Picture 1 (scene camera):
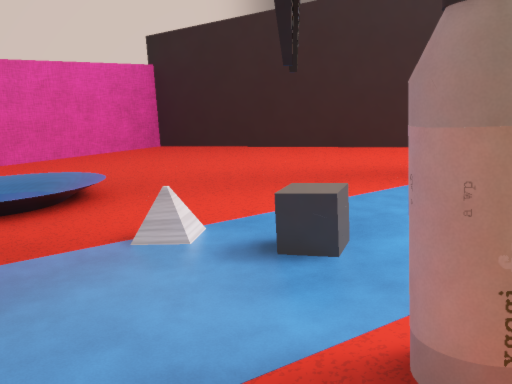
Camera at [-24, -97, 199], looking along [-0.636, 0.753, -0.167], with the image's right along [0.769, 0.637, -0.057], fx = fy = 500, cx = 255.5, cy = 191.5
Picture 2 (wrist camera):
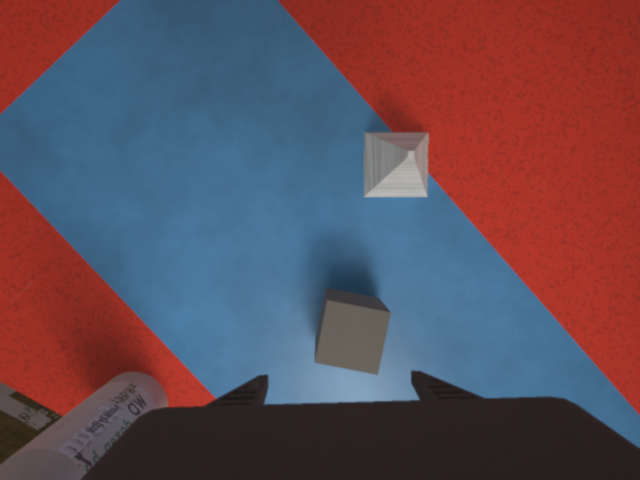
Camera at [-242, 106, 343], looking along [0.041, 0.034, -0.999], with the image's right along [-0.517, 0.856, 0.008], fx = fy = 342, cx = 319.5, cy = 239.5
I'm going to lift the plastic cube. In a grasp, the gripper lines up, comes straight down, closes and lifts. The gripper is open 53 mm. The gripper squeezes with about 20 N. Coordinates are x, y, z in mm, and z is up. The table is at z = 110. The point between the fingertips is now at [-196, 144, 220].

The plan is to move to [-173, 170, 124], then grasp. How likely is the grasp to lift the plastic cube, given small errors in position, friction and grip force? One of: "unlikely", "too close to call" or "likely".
unlikely

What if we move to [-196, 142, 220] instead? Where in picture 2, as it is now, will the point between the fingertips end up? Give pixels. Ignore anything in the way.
[336, 376]
